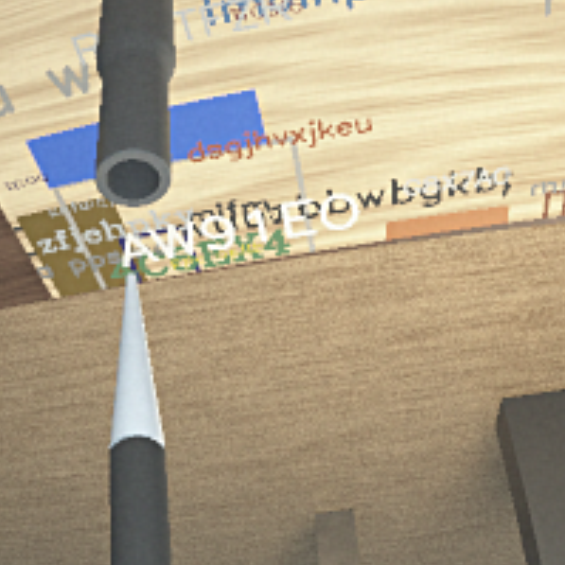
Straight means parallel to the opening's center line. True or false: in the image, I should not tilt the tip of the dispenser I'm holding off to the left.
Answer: True

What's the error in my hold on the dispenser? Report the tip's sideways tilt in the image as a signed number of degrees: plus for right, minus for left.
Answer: -2.2°

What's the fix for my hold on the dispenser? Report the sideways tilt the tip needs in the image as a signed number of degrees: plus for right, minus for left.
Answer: 2.2°
